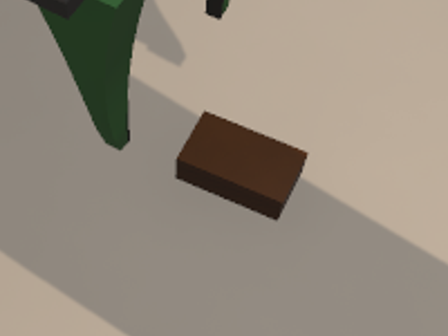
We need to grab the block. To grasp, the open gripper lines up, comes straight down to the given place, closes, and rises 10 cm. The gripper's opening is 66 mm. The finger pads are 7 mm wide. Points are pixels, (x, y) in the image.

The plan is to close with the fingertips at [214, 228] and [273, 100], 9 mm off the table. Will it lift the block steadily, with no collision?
Yes
